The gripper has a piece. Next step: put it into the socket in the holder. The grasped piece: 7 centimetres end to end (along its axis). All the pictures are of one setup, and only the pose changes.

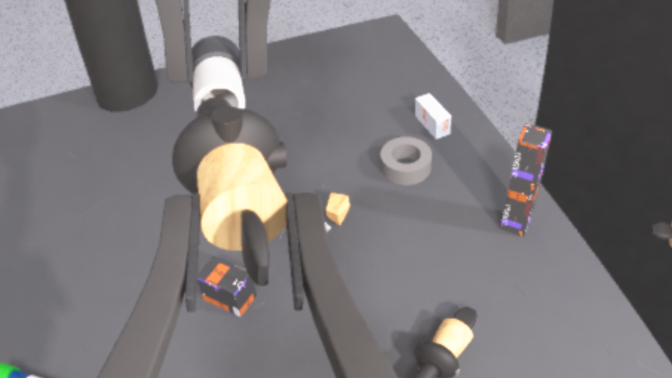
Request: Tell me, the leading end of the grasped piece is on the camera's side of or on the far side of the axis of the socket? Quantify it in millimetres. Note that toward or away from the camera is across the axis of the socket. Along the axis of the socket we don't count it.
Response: 1.0 mm to the camera's side
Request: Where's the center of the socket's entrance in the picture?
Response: [219, 104]

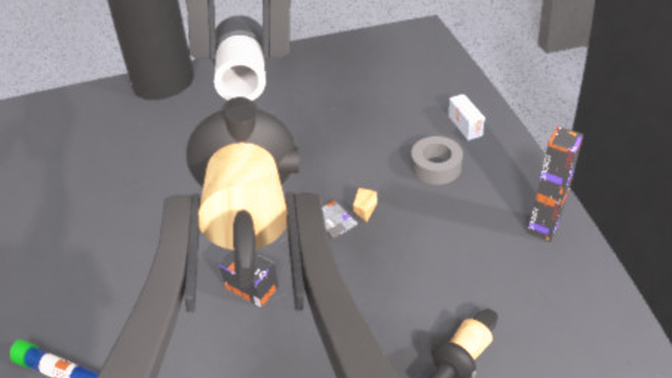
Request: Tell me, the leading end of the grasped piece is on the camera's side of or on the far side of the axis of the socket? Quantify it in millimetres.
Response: 5.2 mm to the far side
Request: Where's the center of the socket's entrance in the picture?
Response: [239, 81]

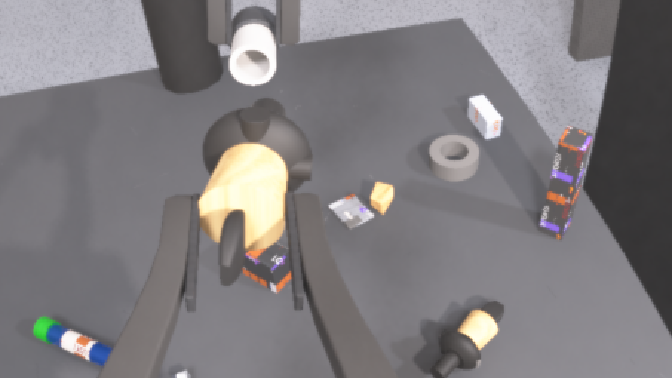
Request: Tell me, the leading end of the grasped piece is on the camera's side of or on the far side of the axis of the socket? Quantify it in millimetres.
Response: 0.7 mm to the far side
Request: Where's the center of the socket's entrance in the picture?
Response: [252, 65]

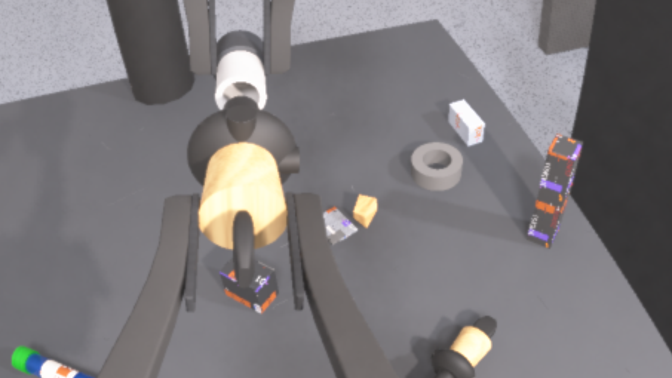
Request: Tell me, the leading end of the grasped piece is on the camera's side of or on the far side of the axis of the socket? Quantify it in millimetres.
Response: 0.0 mm
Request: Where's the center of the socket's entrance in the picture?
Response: [240, 97]

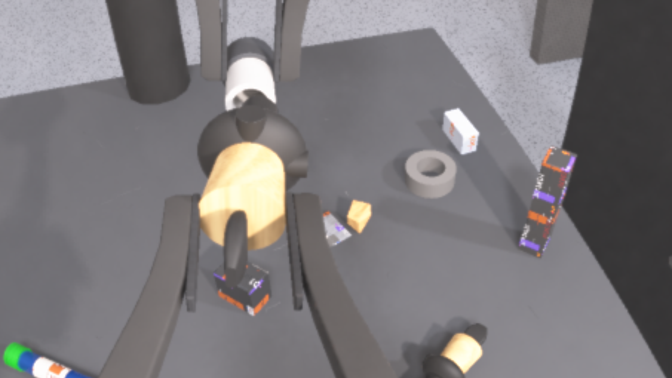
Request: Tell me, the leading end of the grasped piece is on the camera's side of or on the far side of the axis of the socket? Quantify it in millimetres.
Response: 3.3 mm to the camera's side
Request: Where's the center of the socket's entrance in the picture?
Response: [250, 104]

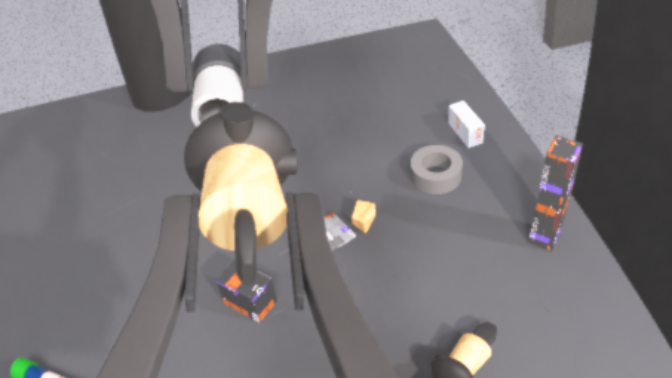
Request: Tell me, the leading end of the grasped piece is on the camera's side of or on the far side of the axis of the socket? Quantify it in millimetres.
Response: 0.3 mm to the camera's side
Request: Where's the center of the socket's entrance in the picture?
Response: [217, 114]

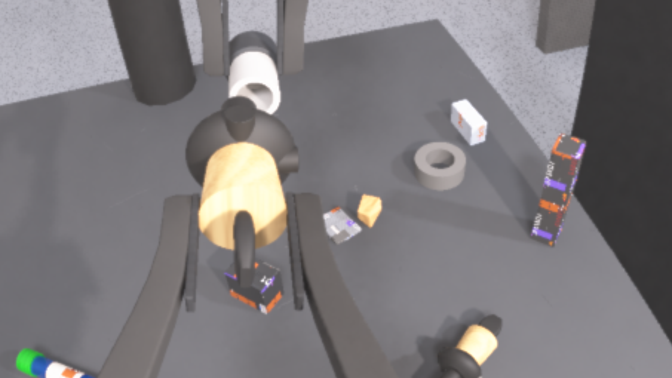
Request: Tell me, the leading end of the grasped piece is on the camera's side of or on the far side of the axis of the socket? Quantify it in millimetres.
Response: 0.3 mm to the camera's side
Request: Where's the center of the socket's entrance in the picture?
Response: [254, 98]
